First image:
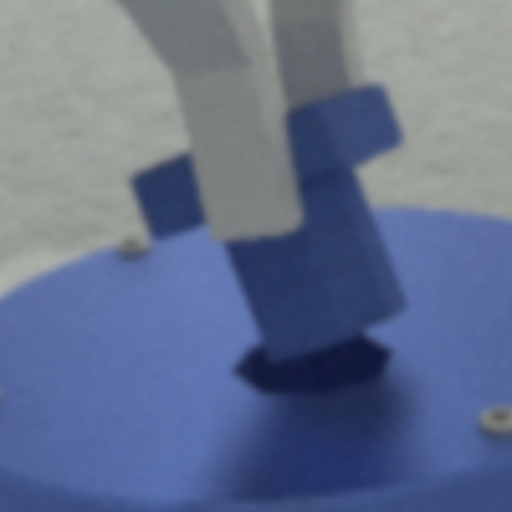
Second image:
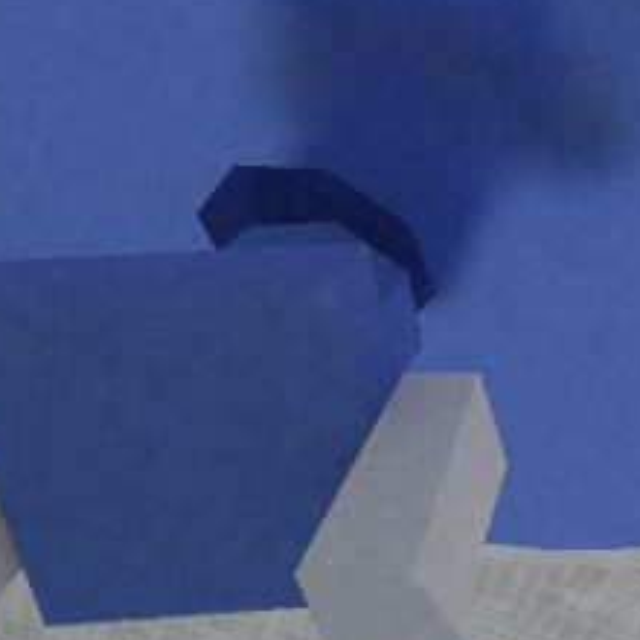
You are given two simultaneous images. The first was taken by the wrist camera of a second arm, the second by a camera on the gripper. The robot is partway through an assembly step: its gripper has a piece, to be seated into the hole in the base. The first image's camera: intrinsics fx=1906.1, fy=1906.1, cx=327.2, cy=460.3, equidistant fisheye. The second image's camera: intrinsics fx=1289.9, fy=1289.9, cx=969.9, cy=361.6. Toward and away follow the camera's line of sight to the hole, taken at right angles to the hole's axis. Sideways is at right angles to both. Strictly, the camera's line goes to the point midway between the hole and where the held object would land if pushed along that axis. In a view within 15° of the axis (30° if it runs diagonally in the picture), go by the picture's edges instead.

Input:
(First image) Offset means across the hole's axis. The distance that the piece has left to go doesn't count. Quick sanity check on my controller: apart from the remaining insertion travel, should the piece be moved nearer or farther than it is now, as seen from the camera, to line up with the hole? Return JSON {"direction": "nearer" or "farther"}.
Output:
{"direction": "farther"}
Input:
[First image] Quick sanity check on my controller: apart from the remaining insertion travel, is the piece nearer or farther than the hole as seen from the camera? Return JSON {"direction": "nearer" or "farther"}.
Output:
{"direction": "nearer"}
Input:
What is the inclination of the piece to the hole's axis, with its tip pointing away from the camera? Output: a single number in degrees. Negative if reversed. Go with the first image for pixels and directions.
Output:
-17
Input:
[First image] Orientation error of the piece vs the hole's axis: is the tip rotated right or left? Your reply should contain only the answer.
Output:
Right
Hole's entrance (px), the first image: (312, 361)
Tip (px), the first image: (339, 333)
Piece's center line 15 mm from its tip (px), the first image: (302, 240)
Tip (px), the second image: (316, 315)
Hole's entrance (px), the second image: (319, 254)
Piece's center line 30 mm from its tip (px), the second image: (195, 446)
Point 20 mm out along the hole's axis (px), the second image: (229, 387)
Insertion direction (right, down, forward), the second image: [0.08, -0.70, 0.71]
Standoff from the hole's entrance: 4.7 mm
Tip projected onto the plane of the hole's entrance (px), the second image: (335, 286)
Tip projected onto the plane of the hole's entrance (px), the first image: (341, 362)
